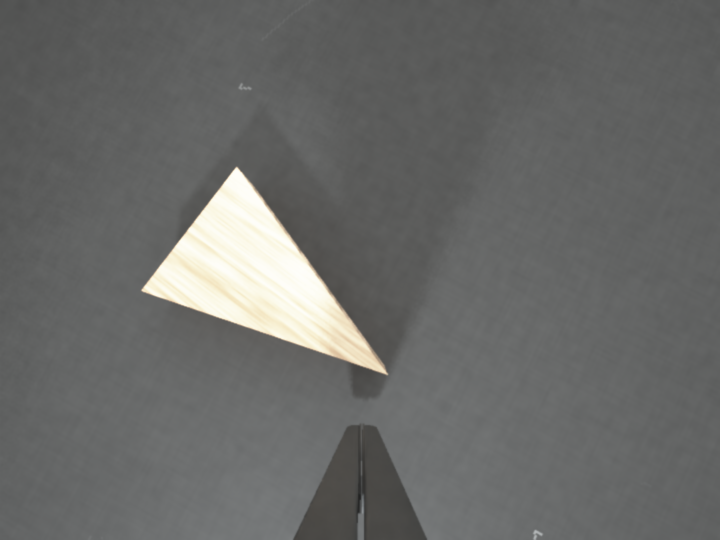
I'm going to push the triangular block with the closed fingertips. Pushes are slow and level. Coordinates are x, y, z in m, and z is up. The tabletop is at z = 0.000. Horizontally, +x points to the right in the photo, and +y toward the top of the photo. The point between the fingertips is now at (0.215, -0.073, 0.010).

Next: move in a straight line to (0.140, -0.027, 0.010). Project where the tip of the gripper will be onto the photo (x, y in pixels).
(139, 292)

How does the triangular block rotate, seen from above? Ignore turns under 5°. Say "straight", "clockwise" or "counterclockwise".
straight
